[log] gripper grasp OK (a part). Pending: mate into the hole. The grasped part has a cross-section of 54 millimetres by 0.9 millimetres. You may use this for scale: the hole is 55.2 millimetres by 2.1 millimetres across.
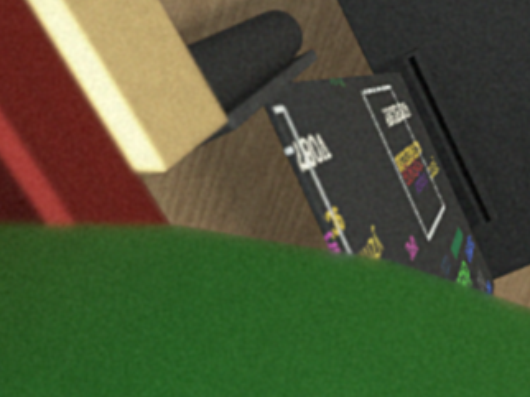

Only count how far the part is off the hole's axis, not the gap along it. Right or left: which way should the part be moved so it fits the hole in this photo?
left

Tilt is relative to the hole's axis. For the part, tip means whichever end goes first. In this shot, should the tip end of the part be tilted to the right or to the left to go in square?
It should be tilted to the left.

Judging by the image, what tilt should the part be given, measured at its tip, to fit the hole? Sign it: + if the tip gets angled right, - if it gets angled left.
-2°

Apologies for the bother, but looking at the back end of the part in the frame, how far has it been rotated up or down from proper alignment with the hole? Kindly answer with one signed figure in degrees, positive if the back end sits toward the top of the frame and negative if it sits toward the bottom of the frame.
+8°

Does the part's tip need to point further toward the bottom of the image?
No

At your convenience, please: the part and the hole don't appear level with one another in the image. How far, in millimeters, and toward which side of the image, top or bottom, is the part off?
Toward the top, 2.5 mm

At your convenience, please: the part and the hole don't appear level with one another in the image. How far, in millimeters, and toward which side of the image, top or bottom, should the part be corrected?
Toward the bottom, 2.5 mm
